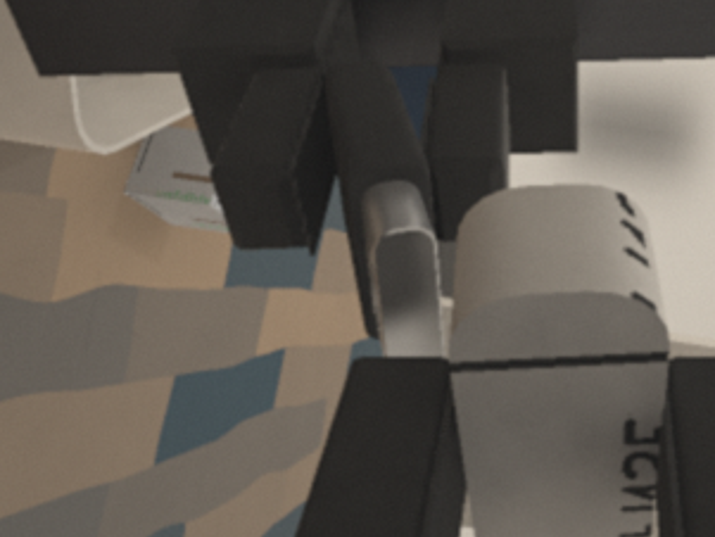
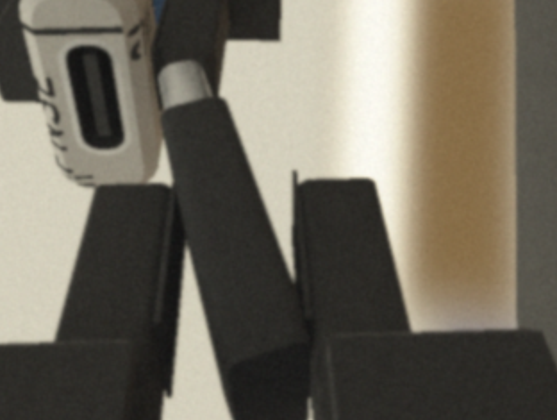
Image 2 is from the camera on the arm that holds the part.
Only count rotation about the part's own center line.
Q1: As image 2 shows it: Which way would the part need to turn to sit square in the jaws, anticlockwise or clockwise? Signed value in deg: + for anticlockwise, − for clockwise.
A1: -2
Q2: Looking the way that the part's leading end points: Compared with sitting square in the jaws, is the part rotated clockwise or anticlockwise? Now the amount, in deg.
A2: Anticlockwise, 2°
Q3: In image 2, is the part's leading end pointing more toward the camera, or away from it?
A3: Away
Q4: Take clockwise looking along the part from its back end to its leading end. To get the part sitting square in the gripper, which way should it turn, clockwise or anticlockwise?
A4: Clockwise
